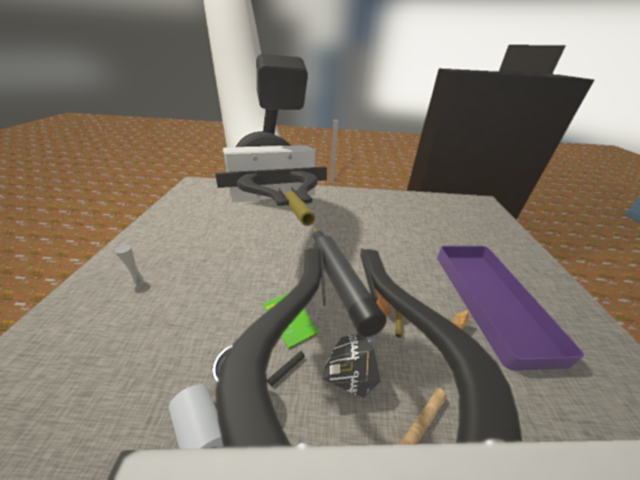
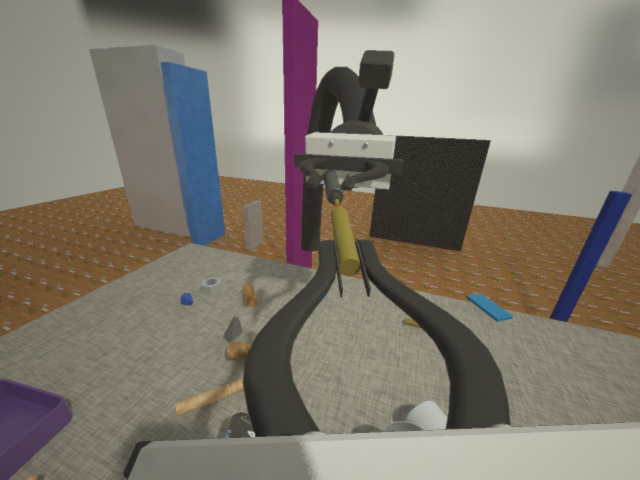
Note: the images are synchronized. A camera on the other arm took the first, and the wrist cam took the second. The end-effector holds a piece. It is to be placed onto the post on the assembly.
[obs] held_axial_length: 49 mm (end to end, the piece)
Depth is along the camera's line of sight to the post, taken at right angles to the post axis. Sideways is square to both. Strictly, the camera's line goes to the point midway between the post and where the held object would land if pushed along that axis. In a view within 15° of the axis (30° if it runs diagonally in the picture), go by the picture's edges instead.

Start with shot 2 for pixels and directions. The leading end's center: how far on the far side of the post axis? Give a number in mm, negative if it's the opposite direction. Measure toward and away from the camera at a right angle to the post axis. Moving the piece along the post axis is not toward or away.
0.7

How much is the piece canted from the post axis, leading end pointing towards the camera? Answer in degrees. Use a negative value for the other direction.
7

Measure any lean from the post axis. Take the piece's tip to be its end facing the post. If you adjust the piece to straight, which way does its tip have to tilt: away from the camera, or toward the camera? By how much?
Away from the camera, 7 degrees

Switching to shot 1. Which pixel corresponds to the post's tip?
(314, 229)

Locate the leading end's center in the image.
(308, 219)

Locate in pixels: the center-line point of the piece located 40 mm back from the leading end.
(292, 200)

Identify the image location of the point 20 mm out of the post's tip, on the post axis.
(305, 214)

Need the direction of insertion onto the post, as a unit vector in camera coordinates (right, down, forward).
[0.31, 0.52, -0.79]

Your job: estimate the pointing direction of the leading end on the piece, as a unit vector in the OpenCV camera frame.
[0.32, 0.42, -0.85]

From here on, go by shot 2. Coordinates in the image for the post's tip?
(337, 204)

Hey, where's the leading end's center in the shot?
(338, 214)

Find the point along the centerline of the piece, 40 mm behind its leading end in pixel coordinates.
(347, 255)

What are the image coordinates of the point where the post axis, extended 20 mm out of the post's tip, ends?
(340, 216)

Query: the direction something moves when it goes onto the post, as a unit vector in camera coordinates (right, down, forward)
[-0.03, -0.46, 0.89]

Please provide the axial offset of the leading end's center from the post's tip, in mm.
14.3 mm

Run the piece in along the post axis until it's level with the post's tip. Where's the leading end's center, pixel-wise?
(336, 205)

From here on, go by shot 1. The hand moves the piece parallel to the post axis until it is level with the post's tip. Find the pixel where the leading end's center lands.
(314, 230)
